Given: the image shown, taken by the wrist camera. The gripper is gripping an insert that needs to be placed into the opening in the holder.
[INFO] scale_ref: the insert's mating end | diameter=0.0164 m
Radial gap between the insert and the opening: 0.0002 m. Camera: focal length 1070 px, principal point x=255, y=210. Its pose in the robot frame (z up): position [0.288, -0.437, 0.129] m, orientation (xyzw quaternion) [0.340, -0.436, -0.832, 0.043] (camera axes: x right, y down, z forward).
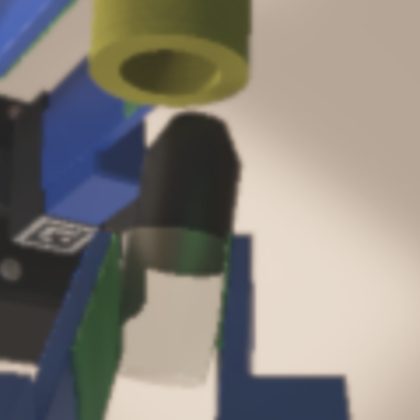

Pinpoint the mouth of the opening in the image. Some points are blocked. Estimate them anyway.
x=170, y=73
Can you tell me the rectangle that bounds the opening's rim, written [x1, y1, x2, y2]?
[119, 49, 220, 95]
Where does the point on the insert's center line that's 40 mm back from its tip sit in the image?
x=164, y=358
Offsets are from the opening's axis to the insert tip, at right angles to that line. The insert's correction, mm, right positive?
-5.2 mm
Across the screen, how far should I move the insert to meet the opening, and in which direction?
5.2 mm to the left
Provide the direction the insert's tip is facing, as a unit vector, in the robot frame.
[-0.07, 0.75, -0.65]
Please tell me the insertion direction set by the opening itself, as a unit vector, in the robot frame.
[0.00, 0.81, -0.59]
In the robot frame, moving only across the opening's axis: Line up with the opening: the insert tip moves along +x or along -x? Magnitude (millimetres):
+x, 6.3 mm
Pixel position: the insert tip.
x=199, y=122
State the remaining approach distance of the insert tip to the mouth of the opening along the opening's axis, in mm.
7.1 mm
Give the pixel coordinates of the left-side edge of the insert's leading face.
x=170, y=118
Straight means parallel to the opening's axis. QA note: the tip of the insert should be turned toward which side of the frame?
Left
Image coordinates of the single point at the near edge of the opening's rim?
x=170, y=49
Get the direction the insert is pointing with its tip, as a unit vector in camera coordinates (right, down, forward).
[0.12, -0.94, 0.31]
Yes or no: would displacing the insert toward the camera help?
Yes
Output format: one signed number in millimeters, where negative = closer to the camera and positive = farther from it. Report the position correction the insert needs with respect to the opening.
-3.6
